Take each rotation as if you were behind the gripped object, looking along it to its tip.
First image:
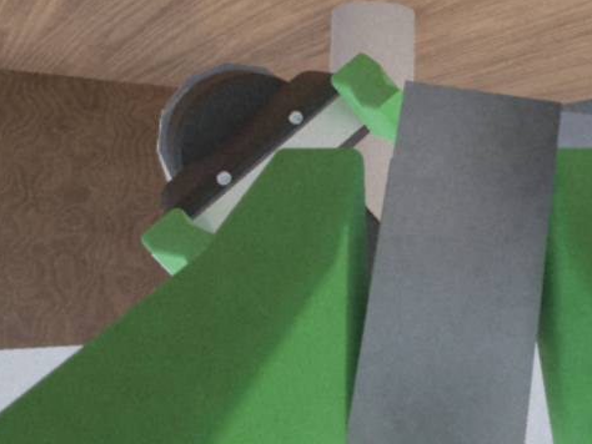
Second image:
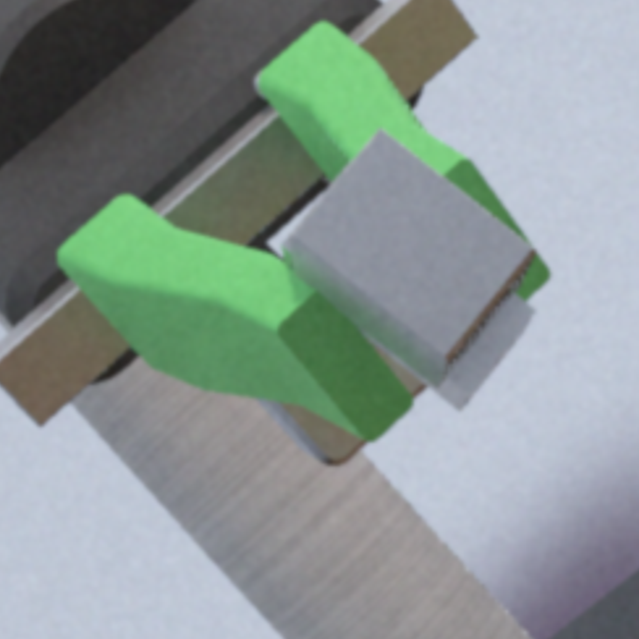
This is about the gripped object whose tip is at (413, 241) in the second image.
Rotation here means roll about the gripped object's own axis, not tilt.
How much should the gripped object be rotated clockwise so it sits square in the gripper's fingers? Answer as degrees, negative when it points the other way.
-8
